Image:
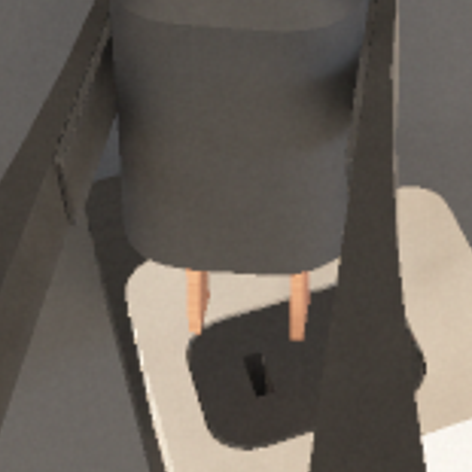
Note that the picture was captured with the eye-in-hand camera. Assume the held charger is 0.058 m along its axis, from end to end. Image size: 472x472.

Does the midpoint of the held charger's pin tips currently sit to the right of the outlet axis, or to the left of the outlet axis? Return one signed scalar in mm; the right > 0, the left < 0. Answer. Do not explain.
-6.4
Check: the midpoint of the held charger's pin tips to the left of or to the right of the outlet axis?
left
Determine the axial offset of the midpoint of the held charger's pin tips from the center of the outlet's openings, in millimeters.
9.5 mm
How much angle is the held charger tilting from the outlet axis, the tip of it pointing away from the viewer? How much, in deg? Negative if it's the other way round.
-1
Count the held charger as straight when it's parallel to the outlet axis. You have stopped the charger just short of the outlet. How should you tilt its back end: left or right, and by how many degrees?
Left, 6°
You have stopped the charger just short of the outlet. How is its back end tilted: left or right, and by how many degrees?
Right, 6°
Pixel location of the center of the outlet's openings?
(305, 359)
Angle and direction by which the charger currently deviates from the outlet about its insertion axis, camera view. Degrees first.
23° clockwise
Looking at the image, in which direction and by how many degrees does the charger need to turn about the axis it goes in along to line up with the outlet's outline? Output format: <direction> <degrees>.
counterclockwise 23
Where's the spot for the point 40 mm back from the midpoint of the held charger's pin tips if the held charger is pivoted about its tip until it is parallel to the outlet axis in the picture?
(211, 74)
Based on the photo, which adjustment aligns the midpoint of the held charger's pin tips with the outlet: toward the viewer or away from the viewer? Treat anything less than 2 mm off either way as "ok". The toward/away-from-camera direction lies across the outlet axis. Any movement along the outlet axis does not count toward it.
ok
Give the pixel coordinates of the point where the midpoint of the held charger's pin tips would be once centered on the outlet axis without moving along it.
(299, 309)
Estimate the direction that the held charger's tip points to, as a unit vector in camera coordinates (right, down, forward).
[-0.09, 0.84, 0.53]
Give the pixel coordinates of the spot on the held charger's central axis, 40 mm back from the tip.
(247, 65)
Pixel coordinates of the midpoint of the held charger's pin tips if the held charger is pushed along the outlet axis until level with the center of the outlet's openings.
(257, 369)
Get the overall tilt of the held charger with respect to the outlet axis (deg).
6 degrees
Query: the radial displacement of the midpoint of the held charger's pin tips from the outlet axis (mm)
6.4 mm
